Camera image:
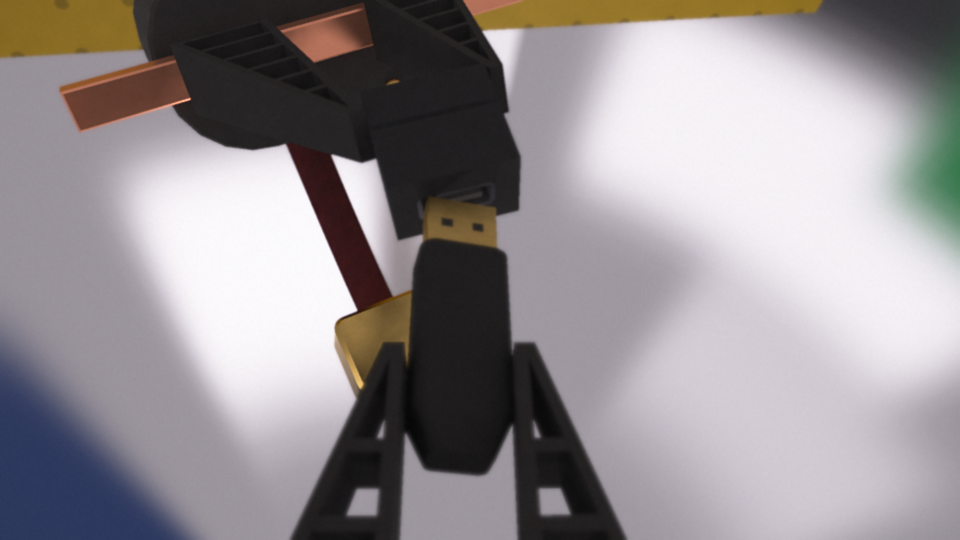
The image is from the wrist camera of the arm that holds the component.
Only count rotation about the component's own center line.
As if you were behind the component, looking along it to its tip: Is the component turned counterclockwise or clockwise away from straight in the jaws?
Clockwise
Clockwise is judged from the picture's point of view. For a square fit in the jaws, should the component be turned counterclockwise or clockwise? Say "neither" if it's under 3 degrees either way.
Counterclockwise
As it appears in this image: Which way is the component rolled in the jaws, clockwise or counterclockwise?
Clockwise
